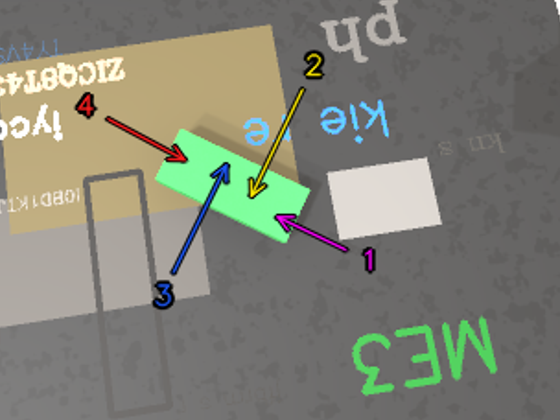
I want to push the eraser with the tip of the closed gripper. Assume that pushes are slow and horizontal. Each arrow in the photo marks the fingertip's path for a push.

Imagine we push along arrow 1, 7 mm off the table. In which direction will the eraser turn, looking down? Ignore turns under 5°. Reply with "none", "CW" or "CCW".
none
